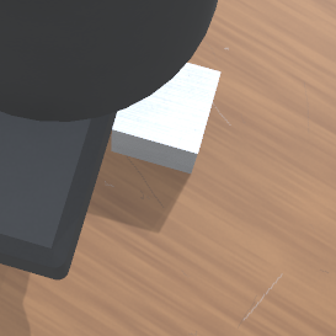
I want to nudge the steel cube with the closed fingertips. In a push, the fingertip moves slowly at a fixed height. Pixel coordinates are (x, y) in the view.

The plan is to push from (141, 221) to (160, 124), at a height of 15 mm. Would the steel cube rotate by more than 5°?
No.
